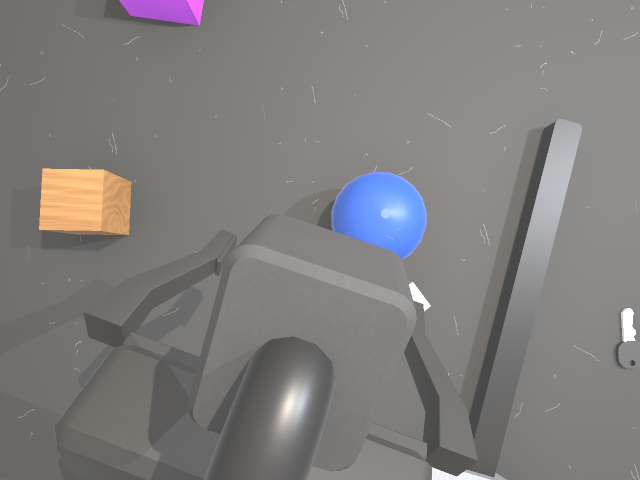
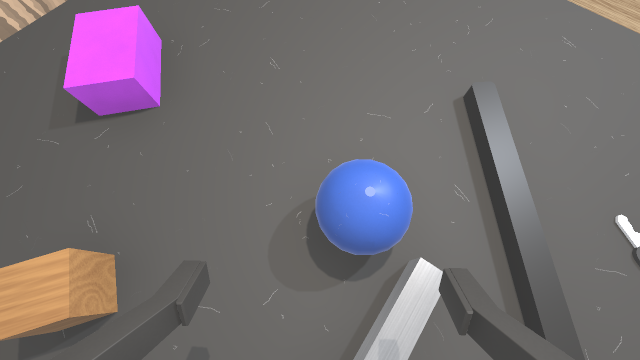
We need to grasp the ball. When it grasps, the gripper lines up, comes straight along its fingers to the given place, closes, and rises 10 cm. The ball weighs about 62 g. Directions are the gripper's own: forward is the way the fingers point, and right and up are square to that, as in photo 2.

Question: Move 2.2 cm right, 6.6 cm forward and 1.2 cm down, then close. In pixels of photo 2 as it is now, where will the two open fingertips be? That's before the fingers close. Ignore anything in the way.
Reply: (292, 209) and (434, 213)

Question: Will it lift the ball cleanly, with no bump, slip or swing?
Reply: Yes
